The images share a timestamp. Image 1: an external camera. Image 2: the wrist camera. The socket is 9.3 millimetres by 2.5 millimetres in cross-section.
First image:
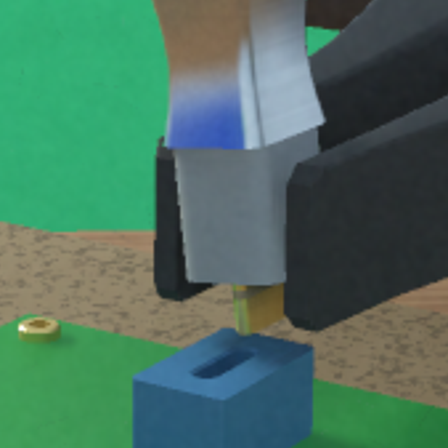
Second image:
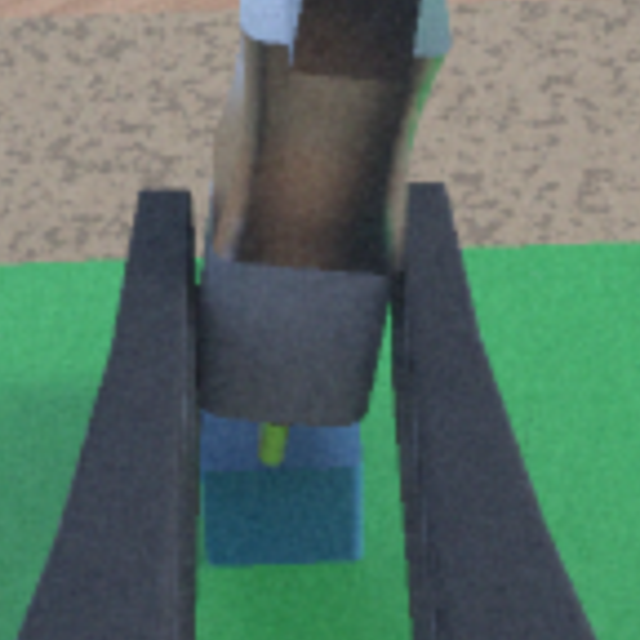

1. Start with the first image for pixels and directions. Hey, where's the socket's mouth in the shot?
(224, 362)
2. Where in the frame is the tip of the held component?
(264, 324)
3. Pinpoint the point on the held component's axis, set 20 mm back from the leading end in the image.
(244, 121)
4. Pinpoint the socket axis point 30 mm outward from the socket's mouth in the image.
(228, 54)
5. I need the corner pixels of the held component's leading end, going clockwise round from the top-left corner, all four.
(235, 334), (278, 313), (291, 314), (249, 335)
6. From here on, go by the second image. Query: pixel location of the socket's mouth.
(277, 377)
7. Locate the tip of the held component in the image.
(270, 420)
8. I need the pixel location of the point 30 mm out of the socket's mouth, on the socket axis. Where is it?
(265, 4)
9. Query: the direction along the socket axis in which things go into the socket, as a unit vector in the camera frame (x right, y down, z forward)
[0.02, 0.80, 0.61]
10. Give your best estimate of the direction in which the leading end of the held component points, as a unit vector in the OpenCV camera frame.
[-0.12, 0.78, 0.61]
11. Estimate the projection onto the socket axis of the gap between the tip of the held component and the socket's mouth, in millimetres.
2.1
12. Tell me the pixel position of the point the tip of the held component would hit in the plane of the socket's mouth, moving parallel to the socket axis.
(271, 443)
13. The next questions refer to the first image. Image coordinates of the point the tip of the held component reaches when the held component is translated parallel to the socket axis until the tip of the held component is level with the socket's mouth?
(263, 344)
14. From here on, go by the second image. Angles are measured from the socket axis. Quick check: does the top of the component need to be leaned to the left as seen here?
Yes.
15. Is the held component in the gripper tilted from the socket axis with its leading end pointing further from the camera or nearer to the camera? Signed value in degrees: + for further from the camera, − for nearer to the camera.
1
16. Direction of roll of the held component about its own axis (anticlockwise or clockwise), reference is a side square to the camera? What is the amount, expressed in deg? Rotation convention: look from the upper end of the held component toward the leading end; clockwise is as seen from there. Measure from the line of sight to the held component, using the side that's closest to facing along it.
7° anticlockwise
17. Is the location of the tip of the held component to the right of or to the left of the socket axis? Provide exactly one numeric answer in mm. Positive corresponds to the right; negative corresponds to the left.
-0.6
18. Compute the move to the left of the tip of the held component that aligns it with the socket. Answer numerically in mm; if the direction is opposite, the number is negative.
-0.6
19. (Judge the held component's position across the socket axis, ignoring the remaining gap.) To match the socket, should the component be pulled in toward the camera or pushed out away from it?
Pushed out
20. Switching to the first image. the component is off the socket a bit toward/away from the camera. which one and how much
away, 5.1 mm
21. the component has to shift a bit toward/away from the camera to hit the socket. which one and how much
toward, 5.1 mm
